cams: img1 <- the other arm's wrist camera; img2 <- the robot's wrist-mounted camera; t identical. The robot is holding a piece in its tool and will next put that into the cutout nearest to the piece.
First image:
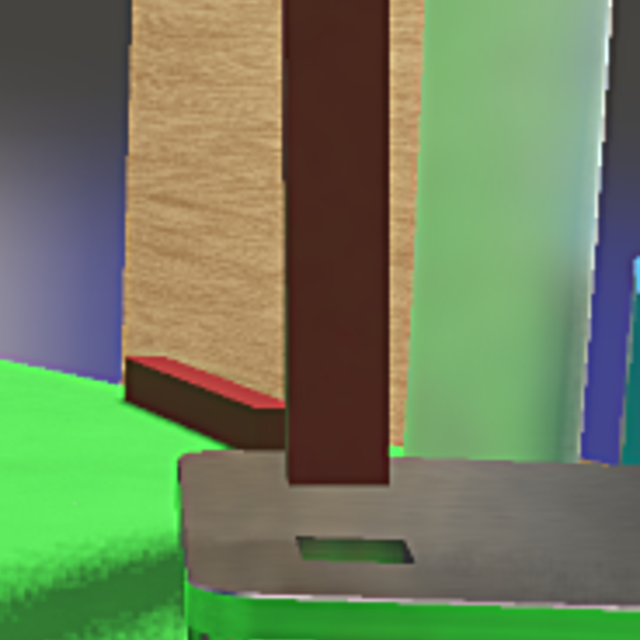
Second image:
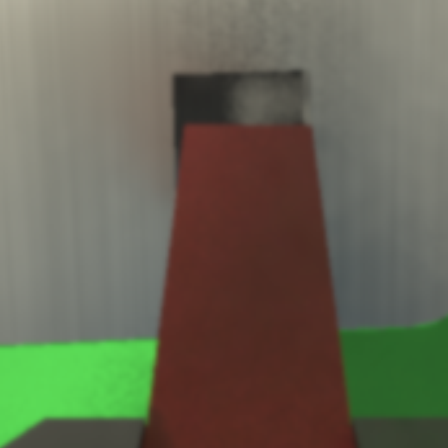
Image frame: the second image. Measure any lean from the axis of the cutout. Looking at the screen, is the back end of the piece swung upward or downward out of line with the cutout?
downward
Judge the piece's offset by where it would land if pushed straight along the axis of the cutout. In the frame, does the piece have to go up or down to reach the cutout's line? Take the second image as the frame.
It has to go up in the frame.
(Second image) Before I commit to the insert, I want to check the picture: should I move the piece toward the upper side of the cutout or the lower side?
Move it toward the upper side in the picture.
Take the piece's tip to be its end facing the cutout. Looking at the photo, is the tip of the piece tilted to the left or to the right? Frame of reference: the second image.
To the right.
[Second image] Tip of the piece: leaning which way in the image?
Right
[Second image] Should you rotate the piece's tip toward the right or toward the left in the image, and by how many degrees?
Toward the left, 5.6°
